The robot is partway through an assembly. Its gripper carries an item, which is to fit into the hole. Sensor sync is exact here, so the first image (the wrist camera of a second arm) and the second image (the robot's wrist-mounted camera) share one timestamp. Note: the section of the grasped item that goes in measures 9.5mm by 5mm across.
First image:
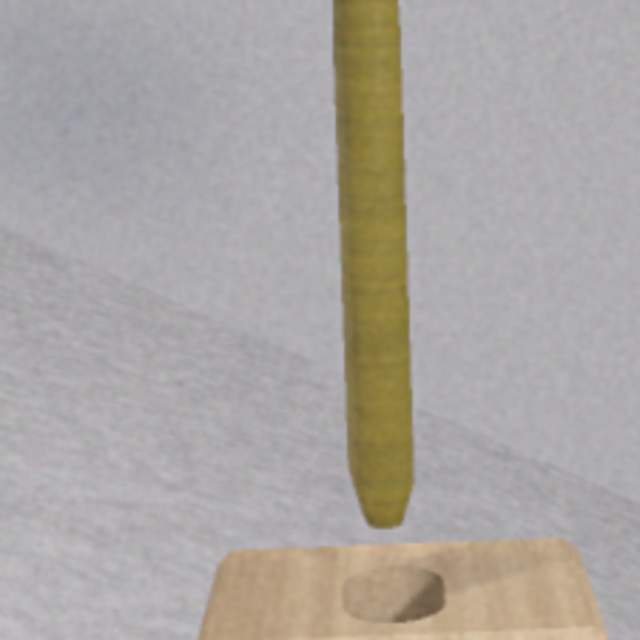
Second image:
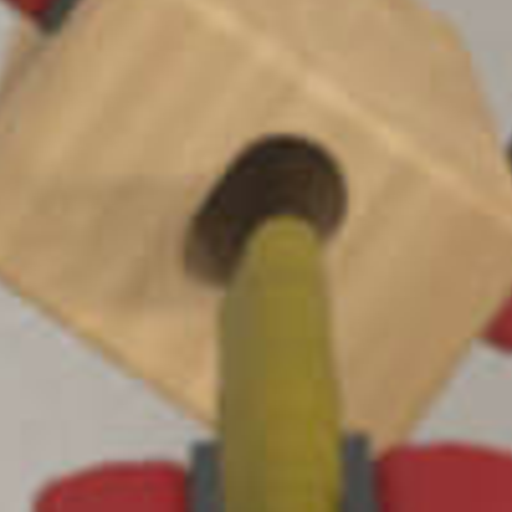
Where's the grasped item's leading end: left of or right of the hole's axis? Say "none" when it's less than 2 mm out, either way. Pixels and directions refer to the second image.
none

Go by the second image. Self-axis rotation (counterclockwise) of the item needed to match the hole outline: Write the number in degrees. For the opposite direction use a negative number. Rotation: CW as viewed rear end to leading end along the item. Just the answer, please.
-10

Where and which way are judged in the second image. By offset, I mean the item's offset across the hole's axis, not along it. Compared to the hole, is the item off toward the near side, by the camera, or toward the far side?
Toward the far side, 1.1 mm.

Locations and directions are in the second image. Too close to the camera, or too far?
Too far.

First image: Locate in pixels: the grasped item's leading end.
[382, 518]

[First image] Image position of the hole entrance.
[394, 593]

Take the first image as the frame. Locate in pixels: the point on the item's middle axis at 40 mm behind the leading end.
[366, 60]

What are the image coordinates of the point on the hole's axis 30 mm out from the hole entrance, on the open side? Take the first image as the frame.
[382, 255]

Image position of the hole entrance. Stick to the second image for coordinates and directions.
[264, 226]

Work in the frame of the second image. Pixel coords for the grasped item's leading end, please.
[269, 270]

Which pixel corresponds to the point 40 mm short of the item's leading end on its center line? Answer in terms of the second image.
[281, 496]

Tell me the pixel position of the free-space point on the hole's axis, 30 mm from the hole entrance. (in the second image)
[271, 371]

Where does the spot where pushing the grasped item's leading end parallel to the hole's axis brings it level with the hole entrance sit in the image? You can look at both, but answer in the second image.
[267, 242]

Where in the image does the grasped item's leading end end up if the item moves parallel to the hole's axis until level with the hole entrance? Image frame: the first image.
[384, 590]

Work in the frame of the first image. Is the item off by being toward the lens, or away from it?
Away from the lens, 0.8 mm.

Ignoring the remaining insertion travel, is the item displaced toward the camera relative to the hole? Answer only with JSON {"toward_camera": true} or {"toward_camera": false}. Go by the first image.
{"toward_camera": false}
